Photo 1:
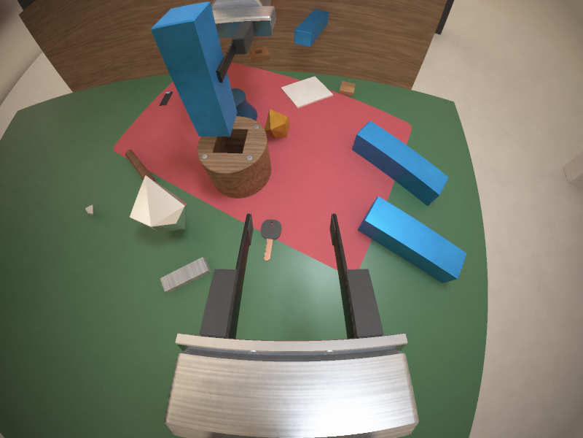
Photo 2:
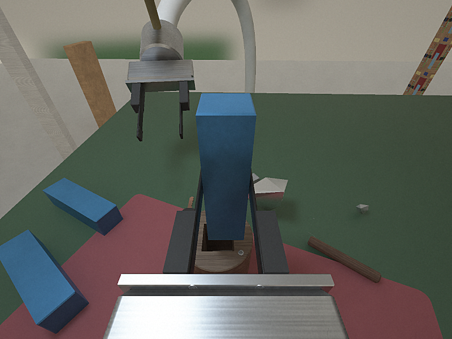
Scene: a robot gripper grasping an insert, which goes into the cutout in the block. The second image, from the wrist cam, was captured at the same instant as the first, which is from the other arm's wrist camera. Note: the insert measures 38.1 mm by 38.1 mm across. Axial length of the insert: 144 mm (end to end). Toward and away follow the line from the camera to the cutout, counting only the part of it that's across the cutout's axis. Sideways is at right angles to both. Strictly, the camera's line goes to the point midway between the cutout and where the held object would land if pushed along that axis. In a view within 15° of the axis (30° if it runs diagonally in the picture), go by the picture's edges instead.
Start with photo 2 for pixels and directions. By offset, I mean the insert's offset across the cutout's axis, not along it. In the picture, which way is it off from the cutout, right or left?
right
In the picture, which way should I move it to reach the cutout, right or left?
left
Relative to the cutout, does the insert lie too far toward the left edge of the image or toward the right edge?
It lies too far toward the right edge.
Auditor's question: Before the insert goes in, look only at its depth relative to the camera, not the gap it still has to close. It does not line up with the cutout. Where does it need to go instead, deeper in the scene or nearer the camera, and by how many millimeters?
Deeper in the scene, 3 mm
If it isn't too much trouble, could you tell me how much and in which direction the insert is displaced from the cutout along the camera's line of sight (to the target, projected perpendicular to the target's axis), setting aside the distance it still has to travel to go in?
3 mm toward the camera
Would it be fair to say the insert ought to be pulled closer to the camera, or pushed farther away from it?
pushed
